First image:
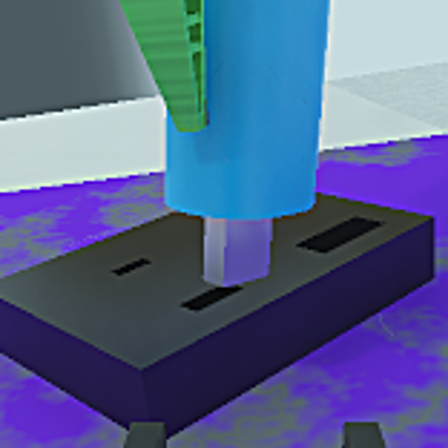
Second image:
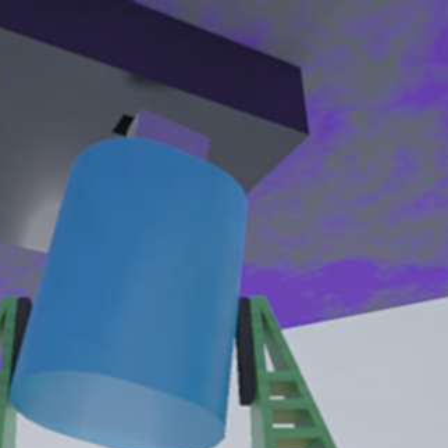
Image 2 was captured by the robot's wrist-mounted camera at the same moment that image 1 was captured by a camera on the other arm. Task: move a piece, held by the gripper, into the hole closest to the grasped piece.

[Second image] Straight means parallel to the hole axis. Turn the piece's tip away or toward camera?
toward
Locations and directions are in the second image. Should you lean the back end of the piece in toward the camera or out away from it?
away
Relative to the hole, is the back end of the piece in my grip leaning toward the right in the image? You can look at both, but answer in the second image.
No
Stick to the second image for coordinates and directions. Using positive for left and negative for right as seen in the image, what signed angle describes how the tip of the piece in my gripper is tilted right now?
-9°
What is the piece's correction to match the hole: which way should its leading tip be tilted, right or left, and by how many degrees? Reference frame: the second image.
Left, 9 degrees
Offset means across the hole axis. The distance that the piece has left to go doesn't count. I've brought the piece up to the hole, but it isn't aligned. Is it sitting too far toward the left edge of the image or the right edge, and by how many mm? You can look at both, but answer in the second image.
The right edge, 4.1 mm
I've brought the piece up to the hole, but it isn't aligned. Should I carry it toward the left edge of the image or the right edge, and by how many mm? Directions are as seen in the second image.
The left edge, 4.1 mm
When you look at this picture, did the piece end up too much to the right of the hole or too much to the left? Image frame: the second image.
right
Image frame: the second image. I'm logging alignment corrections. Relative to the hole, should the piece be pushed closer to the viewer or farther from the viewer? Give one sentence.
It should be pushed farther from the viewer.
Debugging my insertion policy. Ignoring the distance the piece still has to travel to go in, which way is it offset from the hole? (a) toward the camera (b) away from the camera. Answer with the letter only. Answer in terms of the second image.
a
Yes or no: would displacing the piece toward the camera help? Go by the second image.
No
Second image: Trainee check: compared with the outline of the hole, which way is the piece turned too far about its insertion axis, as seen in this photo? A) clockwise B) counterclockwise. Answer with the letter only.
B
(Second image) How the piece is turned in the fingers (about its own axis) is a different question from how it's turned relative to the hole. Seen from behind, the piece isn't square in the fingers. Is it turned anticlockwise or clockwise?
clockwise
